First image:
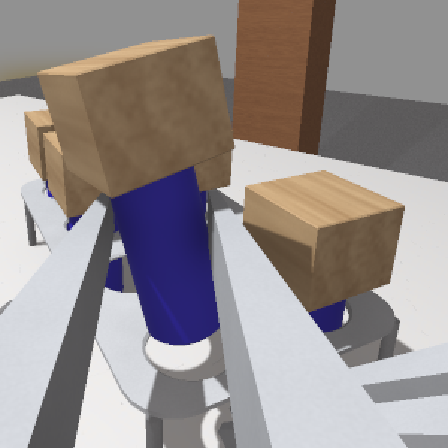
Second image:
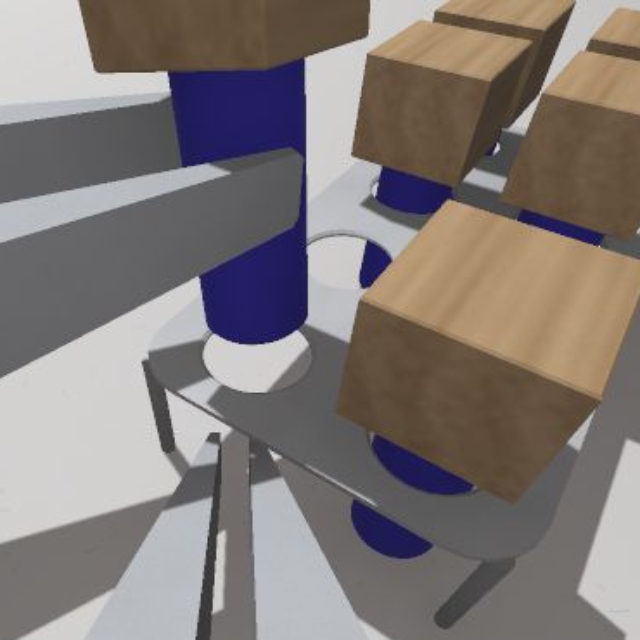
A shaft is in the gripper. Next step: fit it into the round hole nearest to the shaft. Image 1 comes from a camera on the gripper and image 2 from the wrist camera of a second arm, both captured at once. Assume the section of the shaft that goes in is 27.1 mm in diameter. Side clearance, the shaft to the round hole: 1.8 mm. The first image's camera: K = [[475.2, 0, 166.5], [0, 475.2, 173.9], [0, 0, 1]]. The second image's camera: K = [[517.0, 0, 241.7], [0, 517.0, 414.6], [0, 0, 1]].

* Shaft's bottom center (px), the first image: (187, 322)
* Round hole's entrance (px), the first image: (190, 344)
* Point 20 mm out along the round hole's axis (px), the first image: (191, 296)
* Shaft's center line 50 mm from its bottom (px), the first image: (153, 188)
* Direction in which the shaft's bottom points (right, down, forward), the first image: [0.22, 0.92, 0.33]
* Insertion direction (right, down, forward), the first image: [0.00, 0.93, 0.36]
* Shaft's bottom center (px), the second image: (257, 321)
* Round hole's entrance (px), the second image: (257, 349)
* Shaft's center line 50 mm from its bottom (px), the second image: (239, 107)
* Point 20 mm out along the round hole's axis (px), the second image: (258, 291)
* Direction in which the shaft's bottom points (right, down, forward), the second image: [0.09, 0.76, 0.64]
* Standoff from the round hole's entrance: 9.3 mm
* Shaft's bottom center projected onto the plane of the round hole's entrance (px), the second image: (256, 346)
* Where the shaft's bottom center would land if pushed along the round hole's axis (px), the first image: (186, 344)

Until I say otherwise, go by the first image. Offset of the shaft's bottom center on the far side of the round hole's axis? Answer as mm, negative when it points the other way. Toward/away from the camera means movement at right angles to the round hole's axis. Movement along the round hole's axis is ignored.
+0.3

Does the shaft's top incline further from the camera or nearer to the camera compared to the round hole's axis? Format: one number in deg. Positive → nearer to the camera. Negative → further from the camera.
-1

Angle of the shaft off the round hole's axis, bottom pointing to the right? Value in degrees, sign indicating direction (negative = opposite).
+13

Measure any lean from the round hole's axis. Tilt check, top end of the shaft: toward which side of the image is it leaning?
Left
